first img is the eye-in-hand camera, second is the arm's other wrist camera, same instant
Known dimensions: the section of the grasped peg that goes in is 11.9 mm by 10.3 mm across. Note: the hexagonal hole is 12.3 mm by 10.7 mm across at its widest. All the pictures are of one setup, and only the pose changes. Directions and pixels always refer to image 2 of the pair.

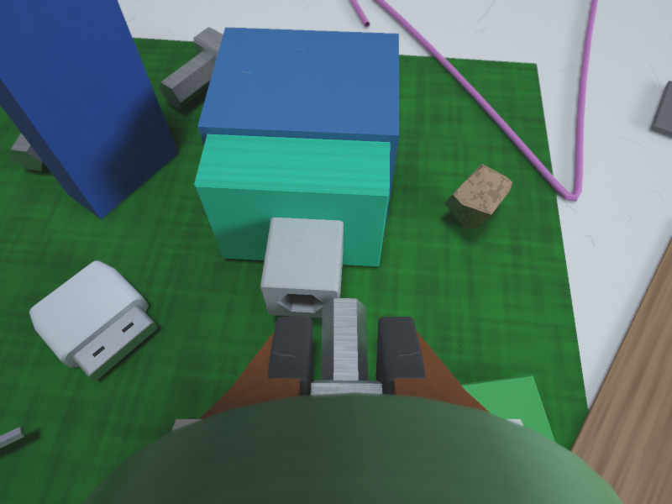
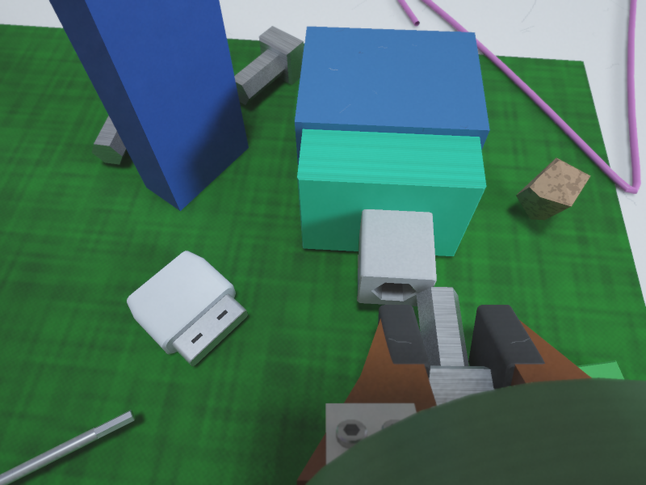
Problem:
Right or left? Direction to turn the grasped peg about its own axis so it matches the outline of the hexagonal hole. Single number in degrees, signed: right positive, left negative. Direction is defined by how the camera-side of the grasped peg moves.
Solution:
-3
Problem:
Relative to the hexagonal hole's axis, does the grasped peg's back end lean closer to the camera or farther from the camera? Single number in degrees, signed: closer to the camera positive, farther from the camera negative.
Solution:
-1
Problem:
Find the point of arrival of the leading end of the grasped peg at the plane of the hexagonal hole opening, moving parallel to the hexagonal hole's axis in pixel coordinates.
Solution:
(437, 292)
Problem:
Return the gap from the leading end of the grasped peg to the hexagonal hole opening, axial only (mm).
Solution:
0.7

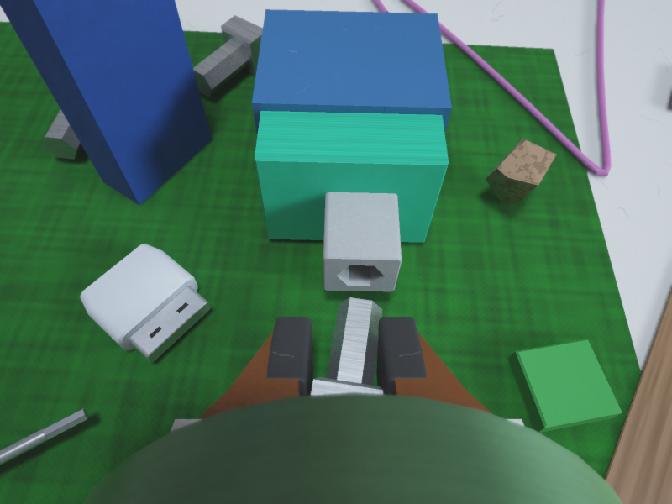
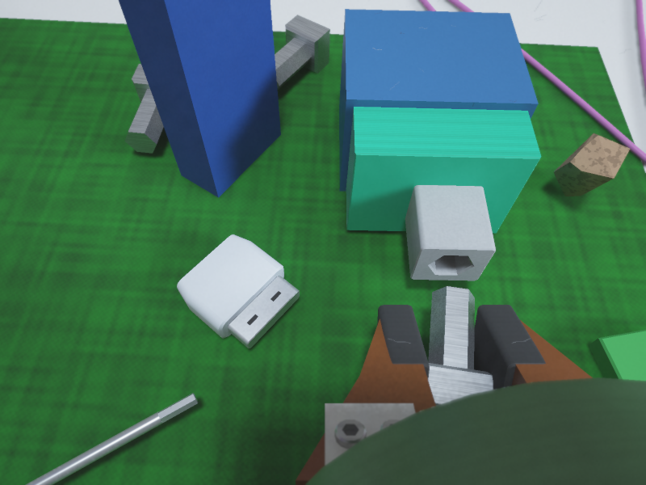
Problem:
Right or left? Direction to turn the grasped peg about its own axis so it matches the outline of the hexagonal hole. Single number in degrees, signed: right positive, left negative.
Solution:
1
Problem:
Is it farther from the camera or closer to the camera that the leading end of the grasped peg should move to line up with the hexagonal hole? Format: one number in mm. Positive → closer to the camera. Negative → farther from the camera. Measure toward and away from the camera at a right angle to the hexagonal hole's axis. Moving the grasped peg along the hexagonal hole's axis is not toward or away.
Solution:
1.5
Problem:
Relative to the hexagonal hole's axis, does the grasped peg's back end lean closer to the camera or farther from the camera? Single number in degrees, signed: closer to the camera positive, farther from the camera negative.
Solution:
-1
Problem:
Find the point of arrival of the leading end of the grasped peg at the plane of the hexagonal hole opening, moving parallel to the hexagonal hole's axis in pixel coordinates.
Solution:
(449, 268)
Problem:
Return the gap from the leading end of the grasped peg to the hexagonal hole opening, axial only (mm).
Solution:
8.6

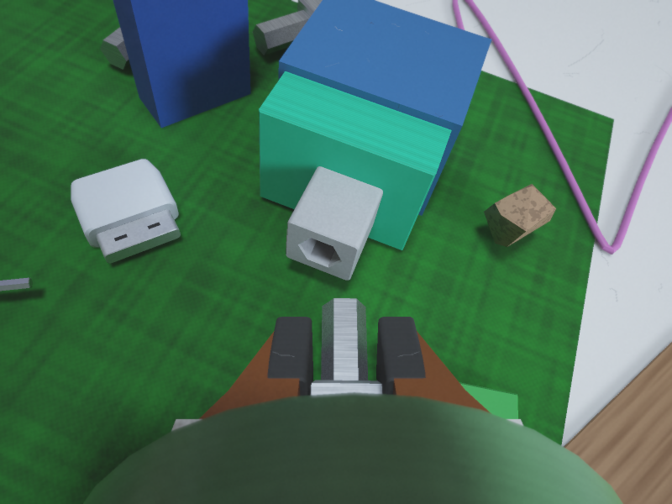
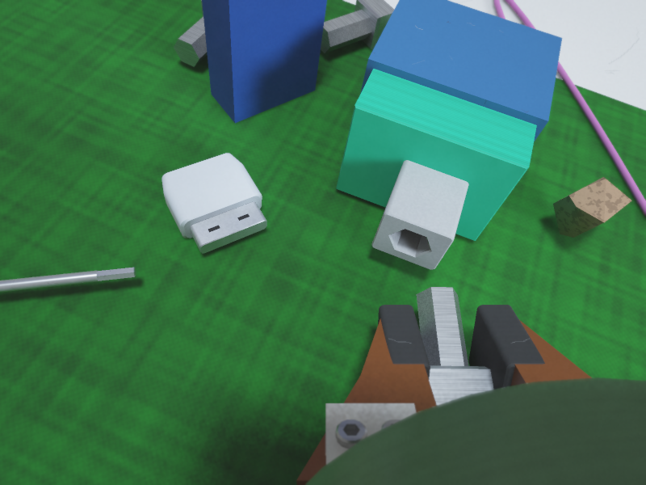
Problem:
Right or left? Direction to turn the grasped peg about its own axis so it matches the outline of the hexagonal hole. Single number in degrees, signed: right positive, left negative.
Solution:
4
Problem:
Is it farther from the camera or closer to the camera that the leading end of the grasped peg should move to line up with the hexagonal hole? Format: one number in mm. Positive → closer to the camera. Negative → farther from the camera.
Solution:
4.2
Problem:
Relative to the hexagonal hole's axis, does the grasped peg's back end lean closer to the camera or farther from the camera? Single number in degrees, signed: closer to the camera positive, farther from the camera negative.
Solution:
-4
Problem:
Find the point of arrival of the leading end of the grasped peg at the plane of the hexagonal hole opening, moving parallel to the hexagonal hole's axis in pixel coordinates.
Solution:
(445, 262)
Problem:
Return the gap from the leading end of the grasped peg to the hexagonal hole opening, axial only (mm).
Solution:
11.5

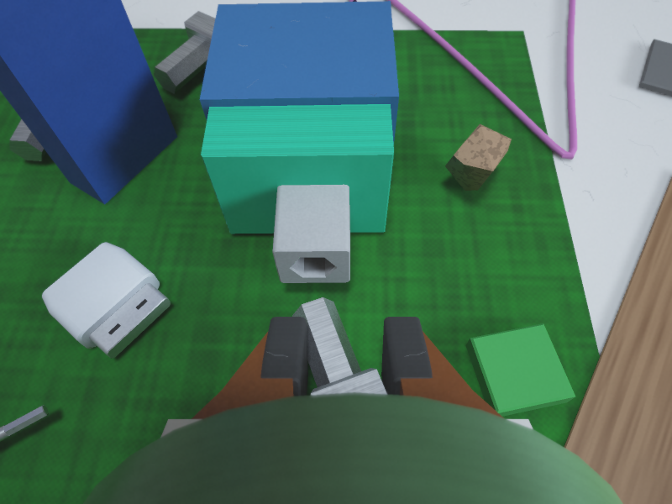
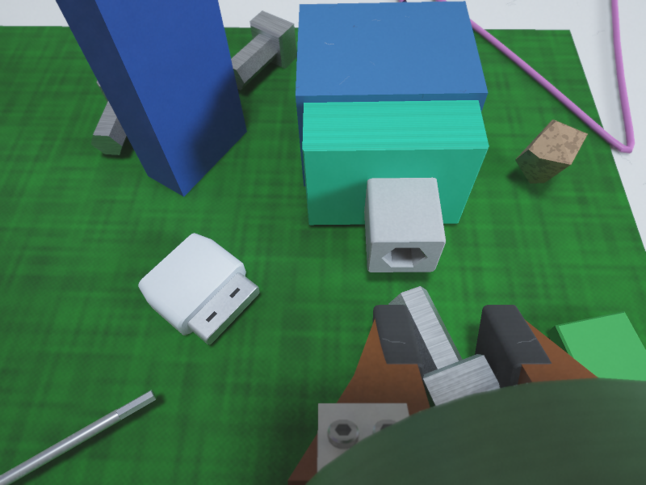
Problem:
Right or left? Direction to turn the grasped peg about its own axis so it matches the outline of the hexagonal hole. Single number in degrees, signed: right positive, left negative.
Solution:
-1
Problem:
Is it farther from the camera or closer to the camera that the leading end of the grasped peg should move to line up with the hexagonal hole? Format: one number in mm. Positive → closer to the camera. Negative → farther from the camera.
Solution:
1.9
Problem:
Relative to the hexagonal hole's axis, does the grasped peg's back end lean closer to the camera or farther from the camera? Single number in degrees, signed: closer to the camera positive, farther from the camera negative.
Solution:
-5
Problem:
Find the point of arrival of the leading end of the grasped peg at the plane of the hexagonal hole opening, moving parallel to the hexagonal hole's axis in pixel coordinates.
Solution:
(404, 261)
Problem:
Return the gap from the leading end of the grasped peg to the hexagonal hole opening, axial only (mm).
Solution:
11.5
